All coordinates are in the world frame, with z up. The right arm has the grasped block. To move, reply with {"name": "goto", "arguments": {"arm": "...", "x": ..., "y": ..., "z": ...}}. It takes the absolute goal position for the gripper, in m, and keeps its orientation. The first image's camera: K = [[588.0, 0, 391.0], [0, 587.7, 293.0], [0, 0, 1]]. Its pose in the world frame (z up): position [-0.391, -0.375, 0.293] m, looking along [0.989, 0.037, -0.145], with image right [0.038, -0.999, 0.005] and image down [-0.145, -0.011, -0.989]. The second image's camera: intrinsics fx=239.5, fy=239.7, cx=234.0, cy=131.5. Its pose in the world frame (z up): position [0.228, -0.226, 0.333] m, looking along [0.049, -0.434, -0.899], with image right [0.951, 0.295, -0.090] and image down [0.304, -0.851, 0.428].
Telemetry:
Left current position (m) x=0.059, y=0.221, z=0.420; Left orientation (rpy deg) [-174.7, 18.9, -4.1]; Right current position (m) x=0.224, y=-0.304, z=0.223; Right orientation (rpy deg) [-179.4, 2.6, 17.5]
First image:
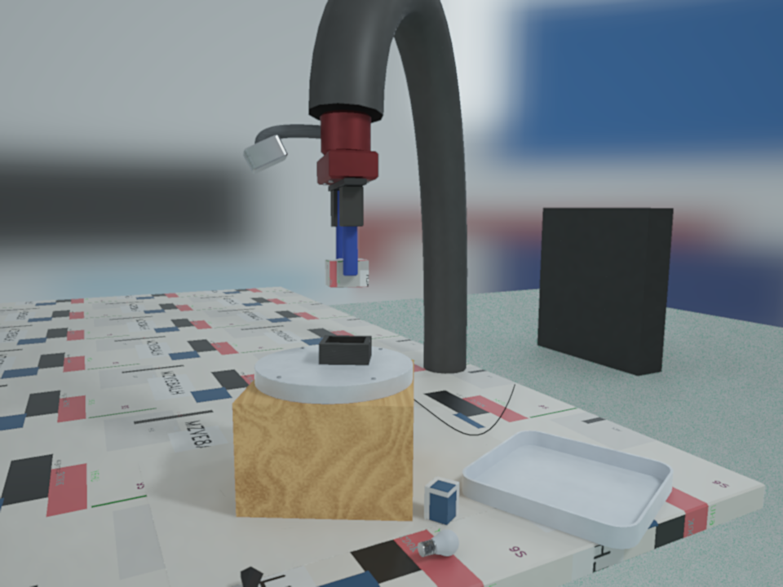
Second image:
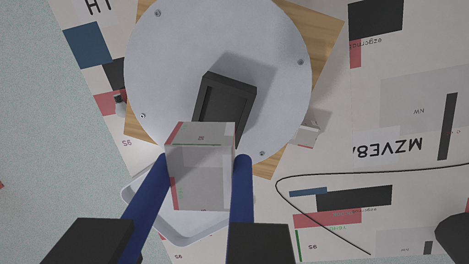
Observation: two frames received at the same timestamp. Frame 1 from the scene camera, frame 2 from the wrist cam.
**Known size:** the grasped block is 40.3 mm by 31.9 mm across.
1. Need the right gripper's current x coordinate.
0.224 m
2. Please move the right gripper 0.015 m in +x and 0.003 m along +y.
{"name": "goto", "arguments": {"arm": "right", "x": 0.239, "y": -0.301, "z": 0.223}}
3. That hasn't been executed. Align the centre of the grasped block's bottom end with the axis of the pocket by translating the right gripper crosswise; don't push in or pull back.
{"name": "goto", "arguments": {"arm": "right", "x": 0.223, "y": -0.303, "z": 0.223}}
